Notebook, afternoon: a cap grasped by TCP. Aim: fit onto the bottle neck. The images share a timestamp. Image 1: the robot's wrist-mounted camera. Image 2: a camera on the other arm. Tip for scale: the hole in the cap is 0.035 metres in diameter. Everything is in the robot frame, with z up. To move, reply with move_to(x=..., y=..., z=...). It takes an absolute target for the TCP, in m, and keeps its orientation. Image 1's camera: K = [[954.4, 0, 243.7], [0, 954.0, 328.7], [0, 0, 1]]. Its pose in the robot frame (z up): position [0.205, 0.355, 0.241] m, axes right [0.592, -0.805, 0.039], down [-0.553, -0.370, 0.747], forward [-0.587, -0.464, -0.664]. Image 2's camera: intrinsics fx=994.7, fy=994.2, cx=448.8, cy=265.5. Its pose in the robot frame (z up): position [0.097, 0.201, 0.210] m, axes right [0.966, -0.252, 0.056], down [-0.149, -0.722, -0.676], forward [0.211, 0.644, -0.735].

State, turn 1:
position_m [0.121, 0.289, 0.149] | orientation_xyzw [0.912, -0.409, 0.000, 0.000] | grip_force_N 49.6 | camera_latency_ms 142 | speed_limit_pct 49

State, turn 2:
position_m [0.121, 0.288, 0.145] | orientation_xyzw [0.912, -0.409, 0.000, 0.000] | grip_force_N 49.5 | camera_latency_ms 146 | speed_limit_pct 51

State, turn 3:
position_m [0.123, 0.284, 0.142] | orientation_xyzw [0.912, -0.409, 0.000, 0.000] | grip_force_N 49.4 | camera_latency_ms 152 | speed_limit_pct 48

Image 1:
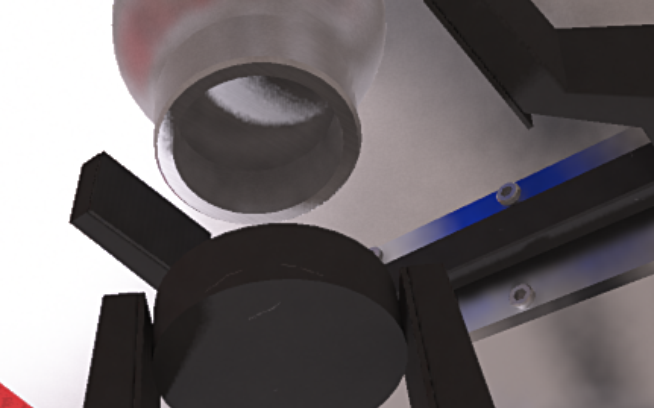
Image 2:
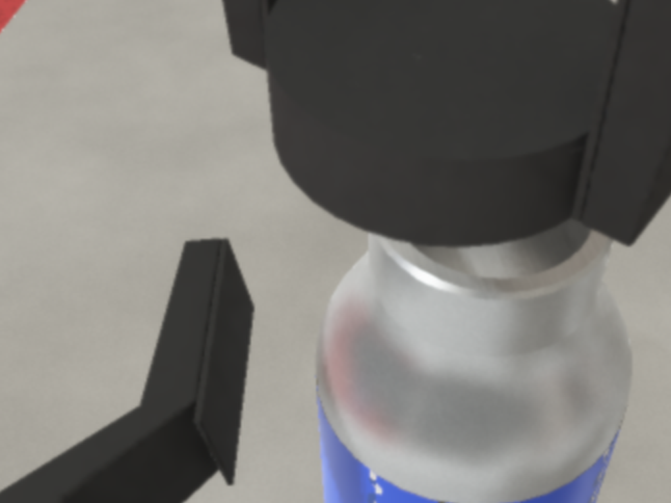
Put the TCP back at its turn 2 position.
move_to(x=0.121, y=0.288, z=0.145)

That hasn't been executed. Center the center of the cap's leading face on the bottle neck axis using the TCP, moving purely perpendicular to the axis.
move_to(x=0.133, y=0.294, z=0.142)

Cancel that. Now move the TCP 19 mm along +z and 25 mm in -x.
move_to(x=0.098, y=0.284, z=0.161)
